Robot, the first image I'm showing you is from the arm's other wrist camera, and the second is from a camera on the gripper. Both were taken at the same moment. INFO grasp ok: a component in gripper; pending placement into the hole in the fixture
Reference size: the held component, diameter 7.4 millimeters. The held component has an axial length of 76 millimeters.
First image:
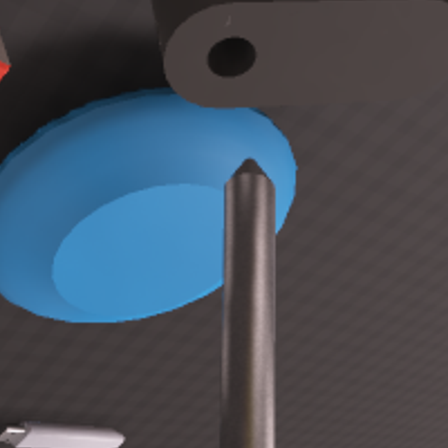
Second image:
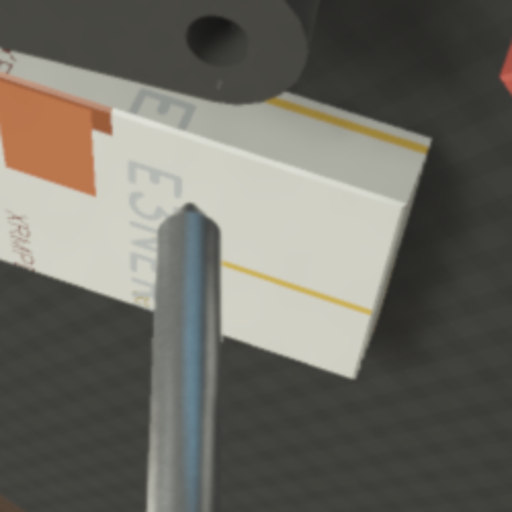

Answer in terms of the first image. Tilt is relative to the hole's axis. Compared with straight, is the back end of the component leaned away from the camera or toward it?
Away from the camera

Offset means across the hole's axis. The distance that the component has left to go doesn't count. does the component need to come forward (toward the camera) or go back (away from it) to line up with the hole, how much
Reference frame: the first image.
back, 2.4 mm

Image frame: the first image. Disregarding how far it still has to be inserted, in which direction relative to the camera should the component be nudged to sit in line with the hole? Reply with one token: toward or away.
away

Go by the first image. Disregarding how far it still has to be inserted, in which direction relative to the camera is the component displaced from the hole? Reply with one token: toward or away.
toward

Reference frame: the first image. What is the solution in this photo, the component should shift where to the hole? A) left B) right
B

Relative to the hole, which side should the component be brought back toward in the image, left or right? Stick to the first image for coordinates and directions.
Right

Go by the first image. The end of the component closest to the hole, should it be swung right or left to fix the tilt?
It should be swung left.
